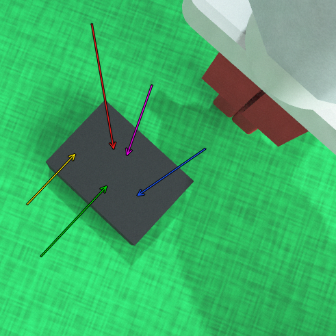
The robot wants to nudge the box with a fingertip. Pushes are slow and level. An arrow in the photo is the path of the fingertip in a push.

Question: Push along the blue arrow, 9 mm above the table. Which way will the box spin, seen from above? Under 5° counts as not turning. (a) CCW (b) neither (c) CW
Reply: c
